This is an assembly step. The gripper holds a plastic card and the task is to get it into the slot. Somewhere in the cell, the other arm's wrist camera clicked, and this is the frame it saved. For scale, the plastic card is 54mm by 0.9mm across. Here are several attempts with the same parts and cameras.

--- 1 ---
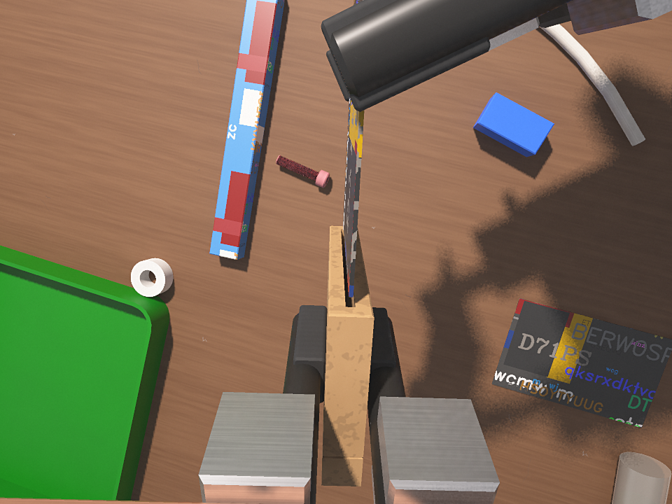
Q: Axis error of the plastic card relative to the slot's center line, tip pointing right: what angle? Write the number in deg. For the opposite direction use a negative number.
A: 0

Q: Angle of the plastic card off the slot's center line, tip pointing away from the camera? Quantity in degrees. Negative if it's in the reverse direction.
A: 0

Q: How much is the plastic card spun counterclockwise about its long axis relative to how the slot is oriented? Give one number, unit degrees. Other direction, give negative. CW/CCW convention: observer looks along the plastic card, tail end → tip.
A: 0
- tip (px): [346, 253]

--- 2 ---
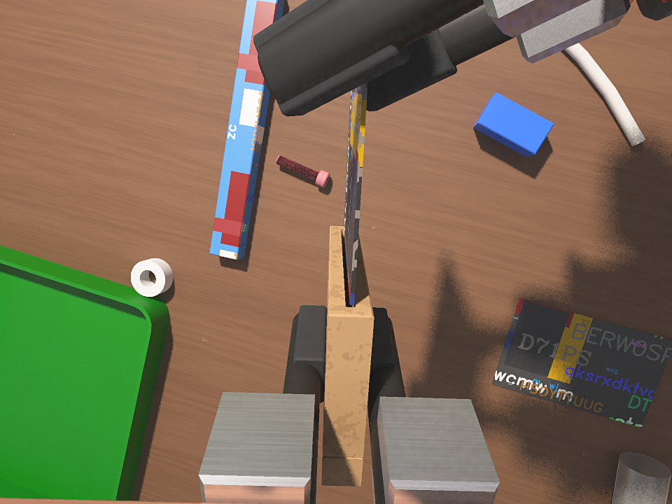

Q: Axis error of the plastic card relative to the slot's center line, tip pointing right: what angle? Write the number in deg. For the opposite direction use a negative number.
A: 0

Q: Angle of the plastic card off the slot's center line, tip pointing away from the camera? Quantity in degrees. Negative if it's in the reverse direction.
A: 0

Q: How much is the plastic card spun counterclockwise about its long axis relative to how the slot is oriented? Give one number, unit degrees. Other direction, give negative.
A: 0
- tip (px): [347, 259]

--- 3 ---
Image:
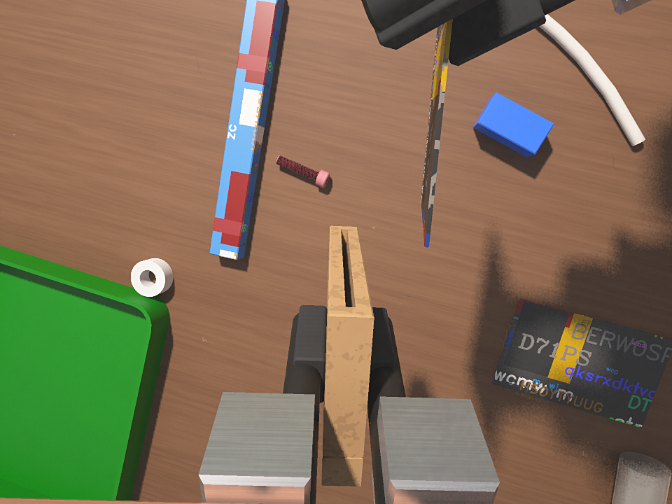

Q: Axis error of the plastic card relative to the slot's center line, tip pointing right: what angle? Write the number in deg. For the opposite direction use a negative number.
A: 0

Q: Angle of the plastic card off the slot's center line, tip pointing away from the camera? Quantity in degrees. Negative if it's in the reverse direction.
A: -3

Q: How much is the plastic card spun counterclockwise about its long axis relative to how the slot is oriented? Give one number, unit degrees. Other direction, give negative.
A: -10
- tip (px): [423, 218]

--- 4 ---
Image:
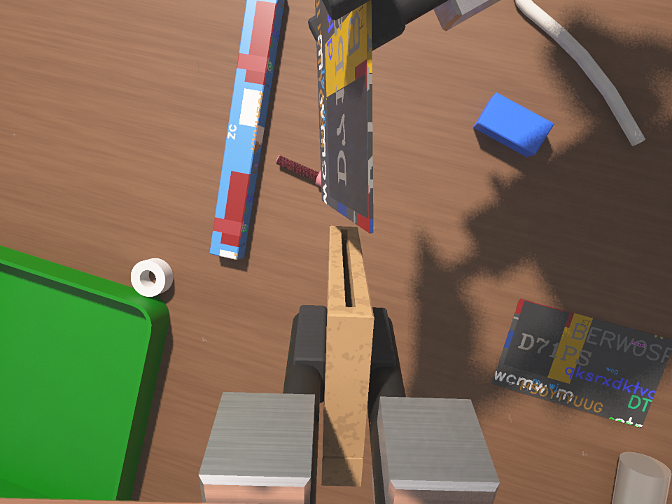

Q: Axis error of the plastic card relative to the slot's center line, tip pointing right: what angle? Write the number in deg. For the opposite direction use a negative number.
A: 4

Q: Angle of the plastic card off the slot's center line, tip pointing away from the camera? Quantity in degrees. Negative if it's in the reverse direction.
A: -6

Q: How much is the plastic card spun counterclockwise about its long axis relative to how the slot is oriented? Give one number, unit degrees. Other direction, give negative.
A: 11
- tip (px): [341, 213]

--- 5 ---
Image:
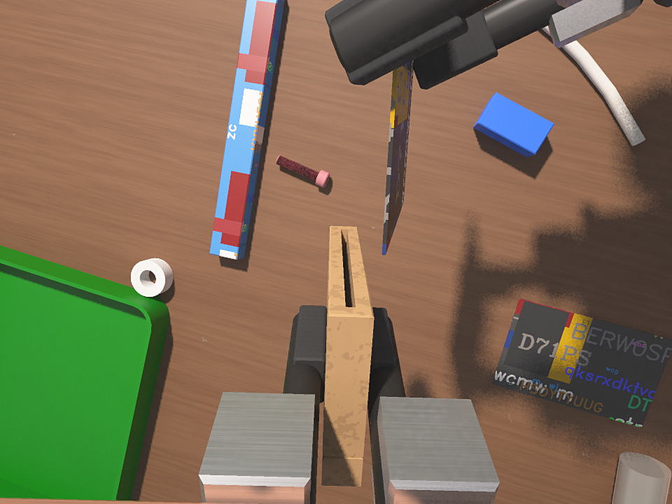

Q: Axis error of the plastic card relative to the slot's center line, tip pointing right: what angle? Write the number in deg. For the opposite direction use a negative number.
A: 1

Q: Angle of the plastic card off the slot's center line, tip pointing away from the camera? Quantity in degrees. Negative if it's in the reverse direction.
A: 0

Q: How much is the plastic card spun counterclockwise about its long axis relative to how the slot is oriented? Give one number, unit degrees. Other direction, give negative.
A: -13
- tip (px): [394, 224]

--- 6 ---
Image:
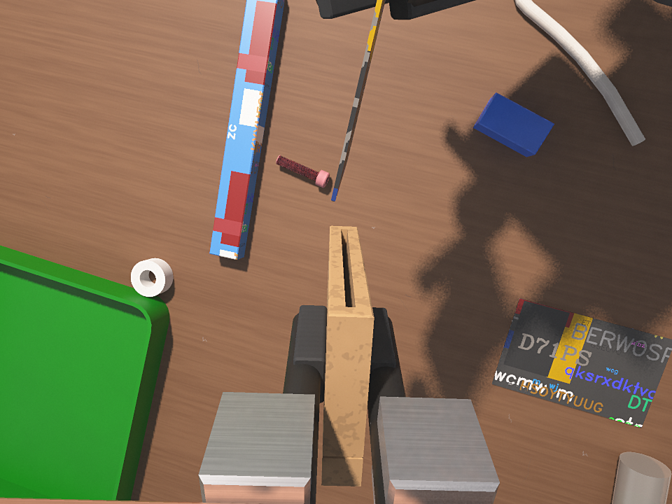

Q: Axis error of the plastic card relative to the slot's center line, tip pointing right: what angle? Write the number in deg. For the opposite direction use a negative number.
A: -11

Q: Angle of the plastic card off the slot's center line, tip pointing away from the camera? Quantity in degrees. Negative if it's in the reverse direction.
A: 1

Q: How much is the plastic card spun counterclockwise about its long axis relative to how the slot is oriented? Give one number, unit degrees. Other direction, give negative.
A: -4
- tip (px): [341, 176]

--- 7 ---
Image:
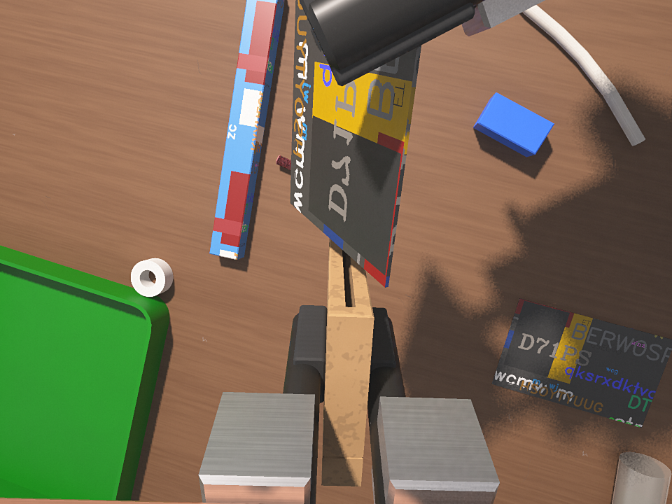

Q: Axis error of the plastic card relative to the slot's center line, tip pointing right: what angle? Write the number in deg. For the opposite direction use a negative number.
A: -2

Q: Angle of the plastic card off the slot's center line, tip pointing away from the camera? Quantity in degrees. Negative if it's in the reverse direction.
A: 6

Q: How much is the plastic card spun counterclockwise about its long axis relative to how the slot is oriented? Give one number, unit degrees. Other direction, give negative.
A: 27
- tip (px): [330, 238]

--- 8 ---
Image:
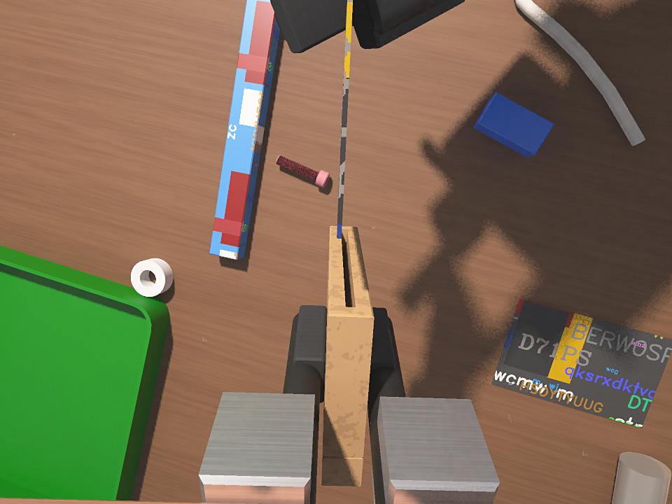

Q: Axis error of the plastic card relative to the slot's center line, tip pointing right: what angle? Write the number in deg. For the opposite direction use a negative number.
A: 0

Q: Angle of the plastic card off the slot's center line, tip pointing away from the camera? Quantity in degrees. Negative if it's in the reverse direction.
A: -5

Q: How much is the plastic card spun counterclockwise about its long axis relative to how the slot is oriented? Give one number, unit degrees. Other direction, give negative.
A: -1
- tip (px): [339, 213]
